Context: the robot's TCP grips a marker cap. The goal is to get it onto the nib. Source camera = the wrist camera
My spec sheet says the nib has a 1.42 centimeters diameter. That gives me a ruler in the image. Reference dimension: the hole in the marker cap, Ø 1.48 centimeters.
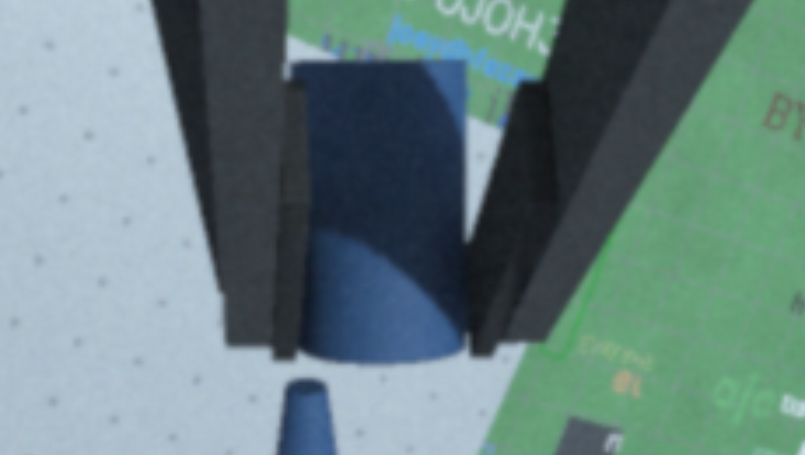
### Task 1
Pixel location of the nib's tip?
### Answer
[306, 386]
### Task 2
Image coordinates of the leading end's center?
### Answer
[382, 347]
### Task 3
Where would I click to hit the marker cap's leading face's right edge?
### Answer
[467, 346]
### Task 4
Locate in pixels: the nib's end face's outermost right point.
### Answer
[327, 386]
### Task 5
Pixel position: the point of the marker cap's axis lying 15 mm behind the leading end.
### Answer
[380, 198]
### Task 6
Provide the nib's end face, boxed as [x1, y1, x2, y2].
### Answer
[284, 377, 327, 395]
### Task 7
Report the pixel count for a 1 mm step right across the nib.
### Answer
10.2
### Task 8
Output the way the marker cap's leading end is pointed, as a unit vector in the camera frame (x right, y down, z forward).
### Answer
[0.01, 0.98, 0.20]
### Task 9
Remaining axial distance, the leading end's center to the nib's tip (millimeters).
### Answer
2.7 mm
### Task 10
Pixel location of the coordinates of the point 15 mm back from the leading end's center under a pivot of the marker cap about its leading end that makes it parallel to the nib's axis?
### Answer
[384, 204]
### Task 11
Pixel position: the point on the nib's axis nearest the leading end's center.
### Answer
[306, 360]
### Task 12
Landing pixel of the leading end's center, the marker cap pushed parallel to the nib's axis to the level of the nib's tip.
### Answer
[381, 372]
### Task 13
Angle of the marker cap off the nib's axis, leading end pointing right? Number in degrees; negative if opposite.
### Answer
1
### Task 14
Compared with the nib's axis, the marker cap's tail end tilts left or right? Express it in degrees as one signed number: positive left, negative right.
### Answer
1
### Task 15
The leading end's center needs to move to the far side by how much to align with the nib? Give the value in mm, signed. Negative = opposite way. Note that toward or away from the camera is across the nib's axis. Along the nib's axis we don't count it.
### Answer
-3.4
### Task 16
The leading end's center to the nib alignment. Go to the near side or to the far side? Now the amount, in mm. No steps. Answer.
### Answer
3.4 mm to the near side
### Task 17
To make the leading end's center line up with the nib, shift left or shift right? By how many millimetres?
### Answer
7.5 mm left
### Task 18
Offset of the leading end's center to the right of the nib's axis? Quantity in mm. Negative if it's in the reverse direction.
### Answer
7.5
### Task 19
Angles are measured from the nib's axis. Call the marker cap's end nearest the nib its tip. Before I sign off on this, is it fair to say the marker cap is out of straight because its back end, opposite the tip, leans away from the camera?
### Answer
Yes
